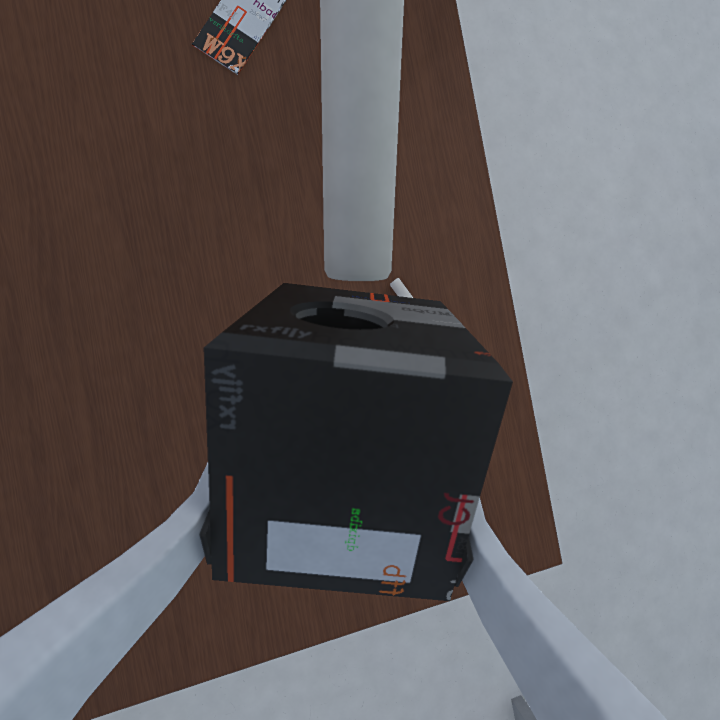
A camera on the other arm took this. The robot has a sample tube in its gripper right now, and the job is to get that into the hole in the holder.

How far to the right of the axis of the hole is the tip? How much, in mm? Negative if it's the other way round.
1.6
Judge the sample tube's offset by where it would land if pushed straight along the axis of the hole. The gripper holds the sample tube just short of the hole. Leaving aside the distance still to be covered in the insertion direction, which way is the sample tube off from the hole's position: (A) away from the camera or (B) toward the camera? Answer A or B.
A
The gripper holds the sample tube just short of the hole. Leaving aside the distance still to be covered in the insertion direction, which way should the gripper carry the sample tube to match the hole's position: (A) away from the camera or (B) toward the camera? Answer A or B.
B
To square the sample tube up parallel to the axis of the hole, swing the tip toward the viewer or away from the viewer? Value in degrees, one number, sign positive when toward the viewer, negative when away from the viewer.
0
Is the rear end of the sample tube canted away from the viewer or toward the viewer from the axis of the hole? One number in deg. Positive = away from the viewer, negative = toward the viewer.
0
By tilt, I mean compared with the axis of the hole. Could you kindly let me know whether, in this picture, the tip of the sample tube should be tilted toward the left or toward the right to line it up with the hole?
The tip should be tilted toward the left.
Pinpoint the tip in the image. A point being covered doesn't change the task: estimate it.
(357, 276)
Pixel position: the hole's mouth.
(342, 313)
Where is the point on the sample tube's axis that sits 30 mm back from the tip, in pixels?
(361, 18)
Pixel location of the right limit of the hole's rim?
(388, 319)
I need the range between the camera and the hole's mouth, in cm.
5.2 cm
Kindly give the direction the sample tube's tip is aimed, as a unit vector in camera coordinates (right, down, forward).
[-0.02, 0.94, 0.35]
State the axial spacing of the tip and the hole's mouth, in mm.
4.9 mm
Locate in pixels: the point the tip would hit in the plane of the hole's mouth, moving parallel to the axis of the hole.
(354, 309)
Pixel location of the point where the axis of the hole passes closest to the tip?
(346, 279)
